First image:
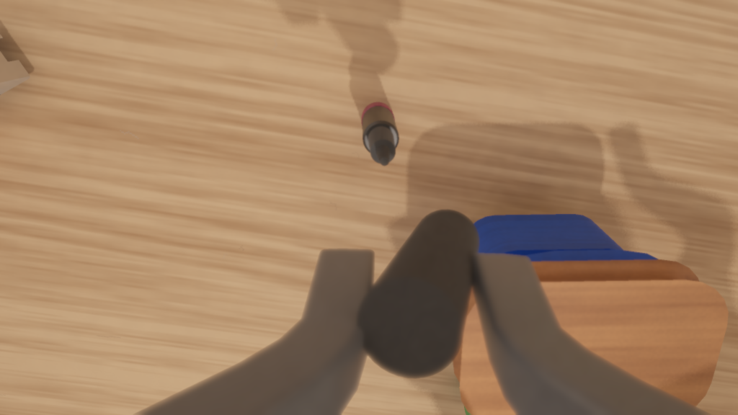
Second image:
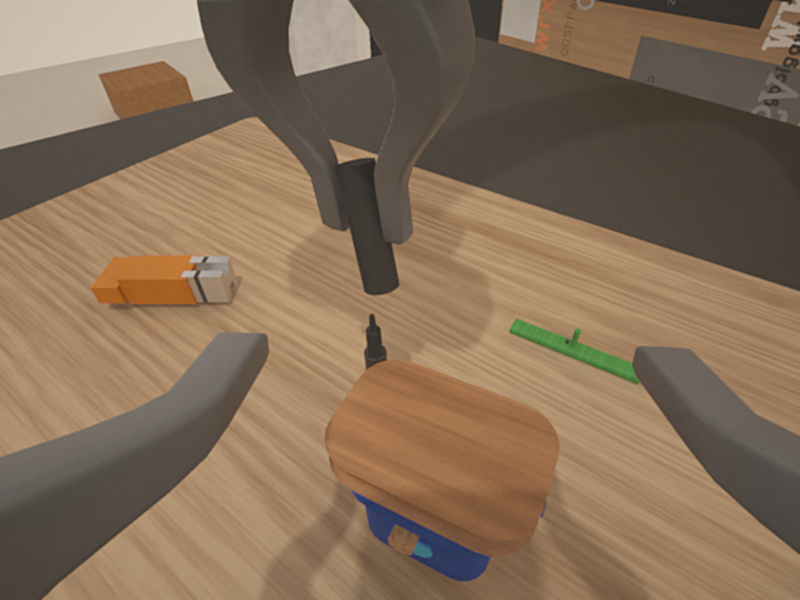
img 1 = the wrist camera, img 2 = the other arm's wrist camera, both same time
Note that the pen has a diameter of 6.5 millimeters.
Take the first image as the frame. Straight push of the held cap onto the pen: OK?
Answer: No. Tilt the held cap's back end 12° to the right and 14° further from the camera, pivoting on its leading end. Move the held cap 7.5 mm to the left and 10.5 mm nearer to the camera. Then slide it straight on.
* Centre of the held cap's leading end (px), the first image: (446, 240)
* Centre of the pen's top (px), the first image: (384, 161)
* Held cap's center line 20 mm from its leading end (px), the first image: (431, 274)
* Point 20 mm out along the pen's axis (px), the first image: (389, 192)
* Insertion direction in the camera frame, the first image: [-0.02, -0.36, 0.93]
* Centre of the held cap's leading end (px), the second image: (381, 287)
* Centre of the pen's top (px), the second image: (371, 315)
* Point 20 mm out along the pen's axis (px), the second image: (367, 273)
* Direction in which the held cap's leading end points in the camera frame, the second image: [0.17, 0.88, 0.43]
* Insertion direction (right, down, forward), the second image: [0.03, 0.74, 0.67]
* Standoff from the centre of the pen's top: 23.6 mm
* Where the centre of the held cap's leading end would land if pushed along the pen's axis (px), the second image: (385, 338)
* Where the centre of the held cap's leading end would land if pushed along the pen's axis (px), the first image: (430, 196)
